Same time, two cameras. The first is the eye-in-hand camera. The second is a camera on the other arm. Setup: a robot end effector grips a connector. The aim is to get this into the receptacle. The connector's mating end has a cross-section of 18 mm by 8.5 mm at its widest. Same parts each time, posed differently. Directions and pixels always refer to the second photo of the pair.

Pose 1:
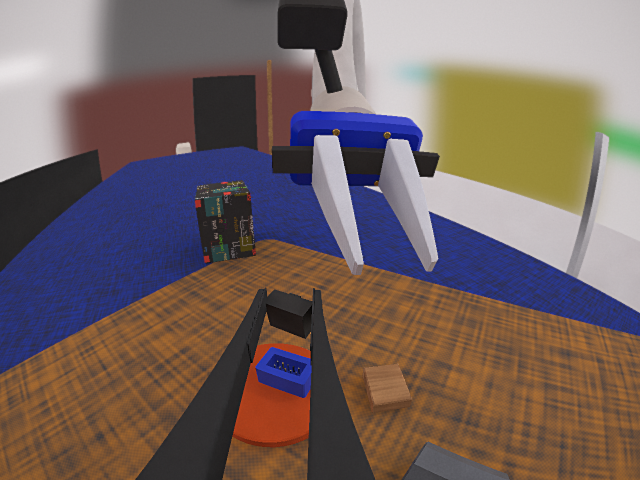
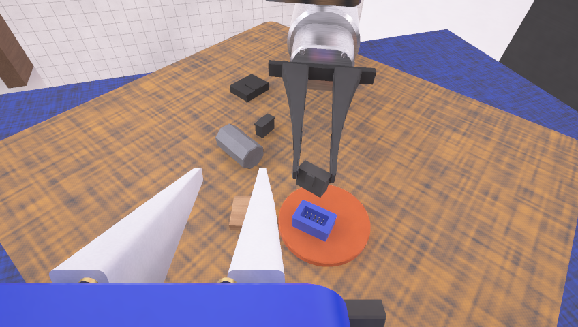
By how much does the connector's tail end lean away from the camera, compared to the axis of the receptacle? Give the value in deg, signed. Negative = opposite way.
8

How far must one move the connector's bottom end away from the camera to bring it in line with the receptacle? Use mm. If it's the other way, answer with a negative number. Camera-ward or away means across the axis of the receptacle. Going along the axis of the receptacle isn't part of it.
-2
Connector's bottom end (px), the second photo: [311, 187]
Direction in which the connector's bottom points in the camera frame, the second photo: [-0.12, 0.76, 0.64]
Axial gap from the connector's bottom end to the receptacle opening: 28 mm

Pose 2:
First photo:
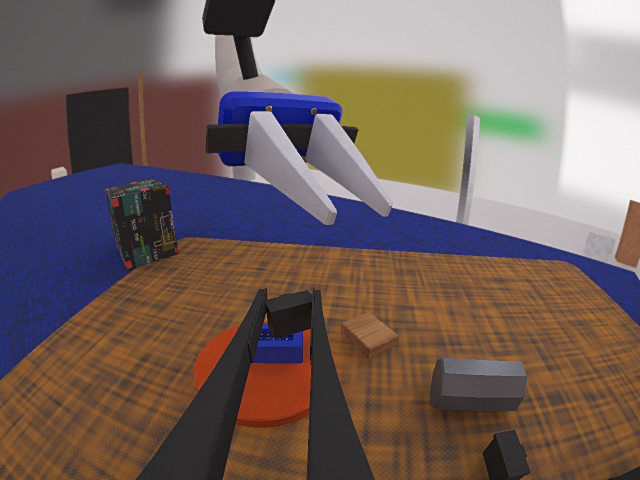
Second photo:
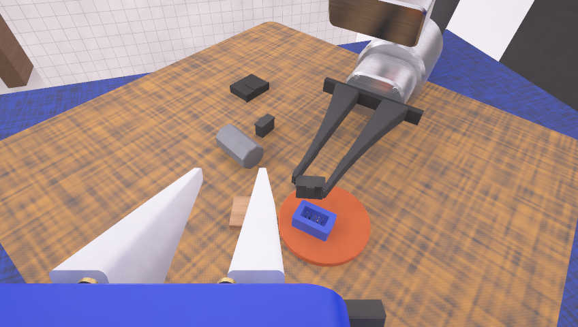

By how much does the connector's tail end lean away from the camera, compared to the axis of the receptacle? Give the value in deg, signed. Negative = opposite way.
0

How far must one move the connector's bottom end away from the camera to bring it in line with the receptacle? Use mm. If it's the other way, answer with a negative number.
-10
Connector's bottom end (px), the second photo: [308, 194]
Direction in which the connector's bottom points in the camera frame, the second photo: [-0.03, 0.68, 0.73]
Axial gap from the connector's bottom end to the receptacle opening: 10 mm

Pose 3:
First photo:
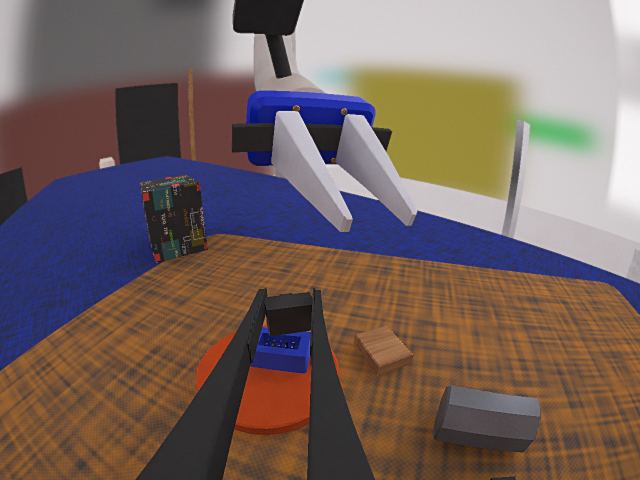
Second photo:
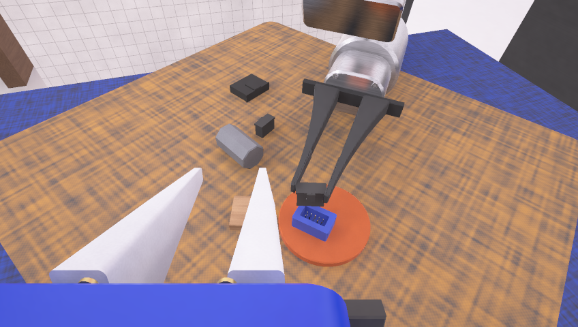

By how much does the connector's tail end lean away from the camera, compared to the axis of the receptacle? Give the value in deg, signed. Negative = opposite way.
2

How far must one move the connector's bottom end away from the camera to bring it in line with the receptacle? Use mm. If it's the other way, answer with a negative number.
-4
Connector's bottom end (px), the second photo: [310, 201]
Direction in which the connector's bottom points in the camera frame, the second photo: [0.00, 0.71, 0.71]
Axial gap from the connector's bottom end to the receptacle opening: 11 mm

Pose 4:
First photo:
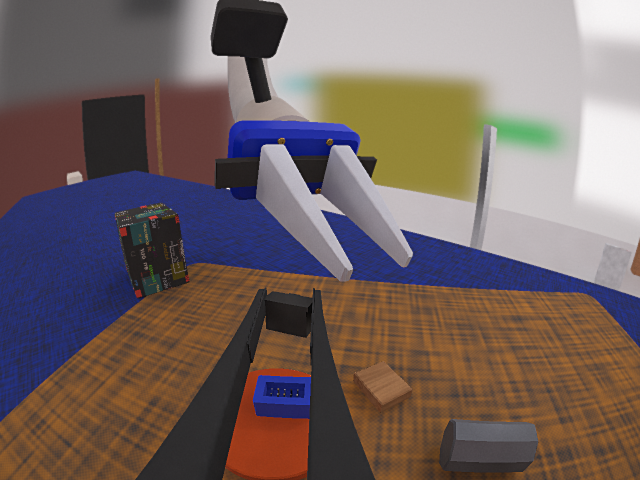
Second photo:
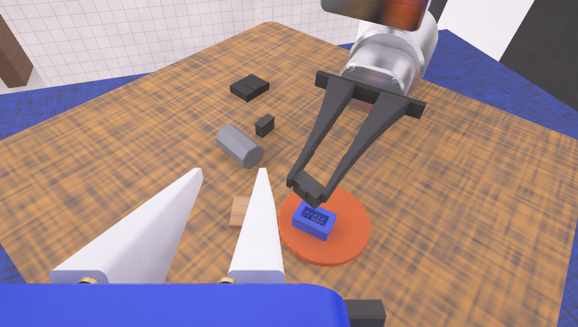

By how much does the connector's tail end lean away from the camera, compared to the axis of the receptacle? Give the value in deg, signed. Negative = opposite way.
-6

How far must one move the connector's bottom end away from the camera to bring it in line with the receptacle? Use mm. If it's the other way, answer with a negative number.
7
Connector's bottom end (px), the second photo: [308, 196]
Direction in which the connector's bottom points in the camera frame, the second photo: [0.03, 0.60, 0.80]
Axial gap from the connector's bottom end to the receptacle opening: 30 mm

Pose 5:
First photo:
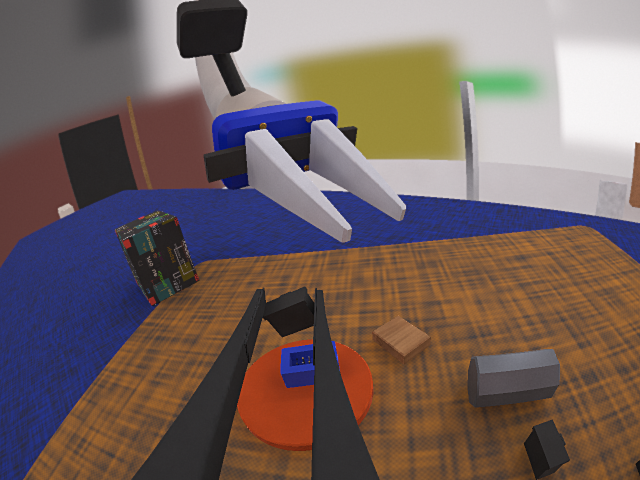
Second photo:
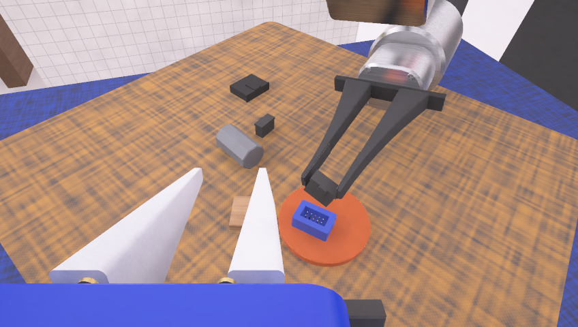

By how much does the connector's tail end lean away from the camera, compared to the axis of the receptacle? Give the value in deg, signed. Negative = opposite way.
-3

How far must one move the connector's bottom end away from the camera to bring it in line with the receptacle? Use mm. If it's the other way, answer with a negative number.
-2
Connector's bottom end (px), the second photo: [317, 194]
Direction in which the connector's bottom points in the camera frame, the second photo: [-0.33, 0.56, 0.76]
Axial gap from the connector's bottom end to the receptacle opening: 22 mm

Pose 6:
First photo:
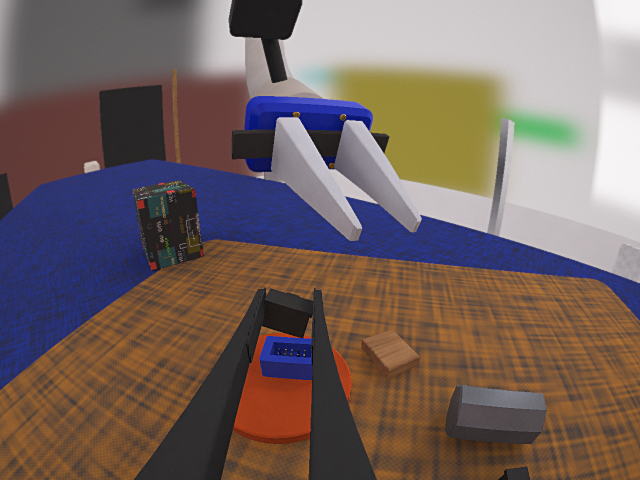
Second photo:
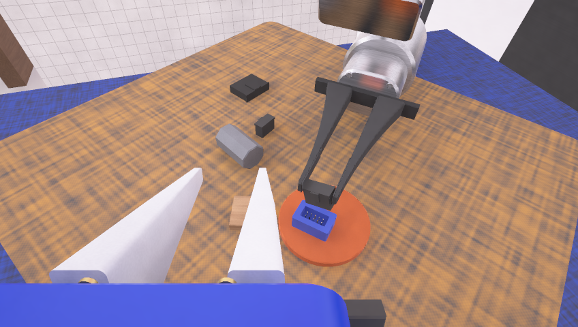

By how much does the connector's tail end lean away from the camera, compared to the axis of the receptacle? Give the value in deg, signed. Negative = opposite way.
5

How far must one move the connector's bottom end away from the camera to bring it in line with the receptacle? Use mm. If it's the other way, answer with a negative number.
-1
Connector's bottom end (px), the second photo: [320, 202]
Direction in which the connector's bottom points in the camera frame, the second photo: [0.19, 0.75, 0.63]
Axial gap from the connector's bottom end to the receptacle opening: 15 mm
